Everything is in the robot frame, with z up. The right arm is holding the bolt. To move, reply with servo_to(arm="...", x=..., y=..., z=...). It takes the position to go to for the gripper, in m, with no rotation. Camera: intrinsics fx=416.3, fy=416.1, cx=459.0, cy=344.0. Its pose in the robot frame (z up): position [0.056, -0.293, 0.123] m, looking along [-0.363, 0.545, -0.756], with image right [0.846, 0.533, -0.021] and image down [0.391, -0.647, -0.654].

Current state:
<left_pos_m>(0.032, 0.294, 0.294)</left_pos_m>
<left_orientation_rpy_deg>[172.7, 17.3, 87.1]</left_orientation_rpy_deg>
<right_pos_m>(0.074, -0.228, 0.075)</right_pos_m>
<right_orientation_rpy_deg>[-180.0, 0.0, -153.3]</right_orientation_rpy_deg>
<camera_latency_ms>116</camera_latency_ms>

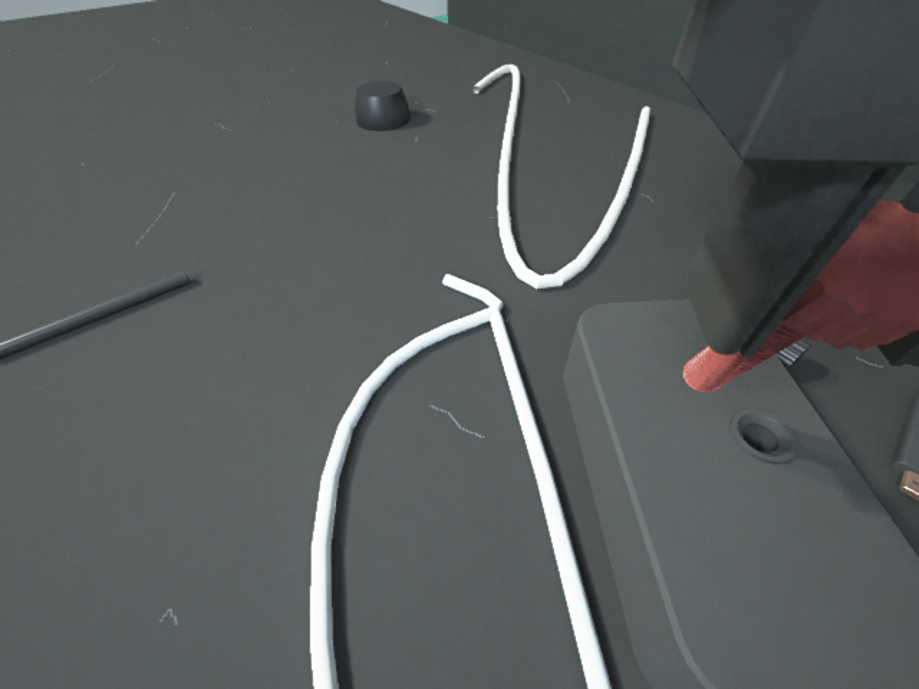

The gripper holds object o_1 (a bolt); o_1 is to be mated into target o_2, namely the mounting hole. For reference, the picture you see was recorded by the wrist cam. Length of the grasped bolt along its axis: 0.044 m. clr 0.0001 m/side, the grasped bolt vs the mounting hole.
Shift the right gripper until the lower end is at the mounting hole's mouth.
servo_to(arm="right", x=0.095, y=-0.219, z=0.056)
